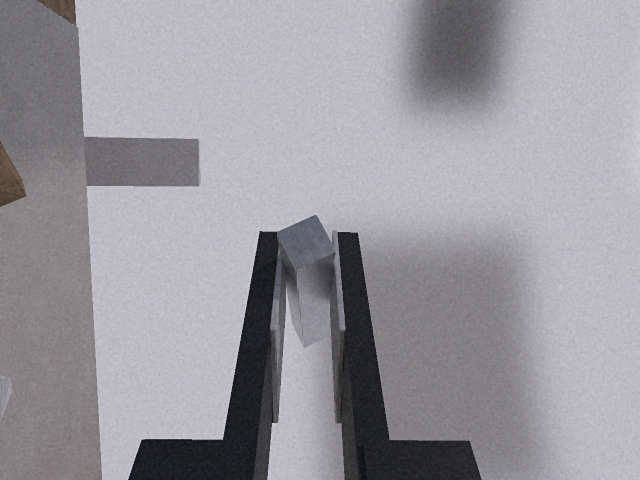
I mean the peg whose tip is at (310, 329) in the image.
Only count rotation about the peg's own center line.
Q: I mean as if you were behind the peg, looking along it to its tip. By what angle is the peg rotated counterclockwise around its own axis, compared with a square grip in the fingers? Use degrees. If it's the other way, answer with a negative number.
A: 27
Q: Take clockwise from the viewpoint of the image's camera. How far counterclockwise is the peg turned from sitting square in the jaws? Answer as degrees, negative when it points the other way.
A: 27
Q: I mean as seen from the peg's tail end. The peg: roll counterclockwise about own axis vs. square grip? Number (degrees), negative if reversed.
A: 27
